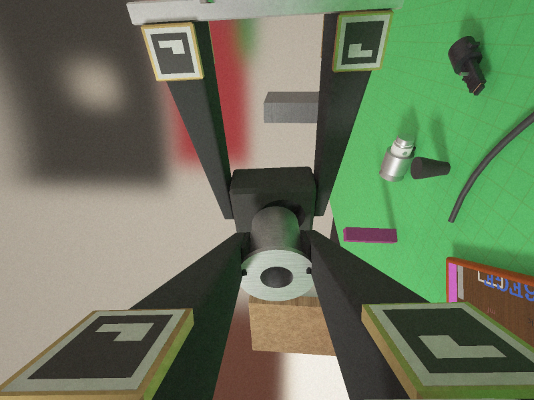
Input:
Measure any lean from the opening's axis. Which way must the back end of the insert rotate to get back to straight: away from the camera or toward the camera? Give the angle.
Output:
Away from the camera, 5°

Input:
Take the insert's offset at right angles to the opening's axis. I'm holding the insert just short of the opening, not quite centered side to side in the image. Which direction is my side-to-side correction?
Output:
Rightward.

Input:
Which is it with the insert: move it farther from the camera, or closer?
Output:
Move it closer to the camera, 1.8 mm.

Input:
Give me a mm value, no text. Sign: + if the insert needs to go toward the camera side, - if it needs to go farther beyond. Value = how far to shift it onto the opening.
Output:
1.8

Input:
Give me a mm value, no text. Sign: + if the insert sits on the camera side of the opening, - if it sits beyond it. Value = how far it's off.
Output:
-1.8
